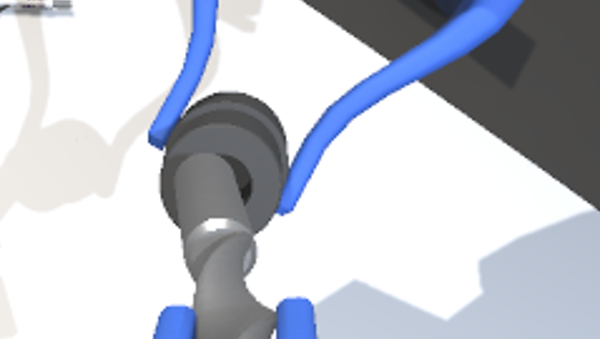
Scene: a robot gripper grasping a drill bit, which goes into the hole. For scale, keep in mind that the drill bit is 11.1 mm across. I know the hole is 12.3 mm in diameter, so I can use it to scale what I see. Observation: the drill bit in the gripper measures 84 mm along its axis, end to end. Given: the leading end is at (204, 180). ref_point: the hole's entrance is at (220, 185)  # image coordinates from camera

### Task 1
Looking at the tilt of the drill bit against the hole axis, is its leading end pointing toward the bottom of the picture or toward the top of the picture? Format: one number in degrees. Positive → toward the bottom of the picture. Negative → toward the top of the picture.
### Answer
-5.7
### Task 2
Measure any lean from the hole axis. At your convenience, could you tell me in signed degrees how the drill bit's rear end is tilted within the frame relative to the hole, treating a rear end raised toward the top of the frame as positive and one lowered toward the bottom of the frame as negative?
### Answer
-5.7°
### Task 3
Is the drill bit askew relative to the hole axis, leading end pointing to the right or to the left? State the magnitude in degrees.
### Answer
7.7° left
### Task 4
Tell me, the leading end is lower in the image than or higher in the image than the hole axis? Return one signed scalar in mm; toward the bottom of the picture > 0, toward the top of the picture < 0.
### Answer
-3
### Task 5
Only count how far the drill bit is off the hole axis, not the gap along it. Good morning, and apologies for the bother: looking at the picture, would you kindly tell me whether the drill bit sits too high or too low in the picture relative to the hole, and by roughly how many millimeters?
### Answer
Too high, by 3 mm
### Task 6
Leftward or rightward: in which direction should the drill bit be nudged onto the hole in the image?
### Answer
Rightward
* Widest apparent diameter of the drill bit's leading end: 48 px
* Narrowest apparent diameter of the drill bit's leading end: 45 px
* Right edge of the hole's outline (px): (252, 185)
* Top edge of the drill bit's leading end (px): (204, 157)
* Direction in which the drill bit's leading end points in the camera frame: [-0.08, -0.19, 0.98]
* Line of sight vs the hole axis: 12.4°
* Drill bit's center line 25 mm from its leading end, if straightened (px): (193, 211)
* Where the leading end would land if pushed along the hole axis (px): (207, 171)
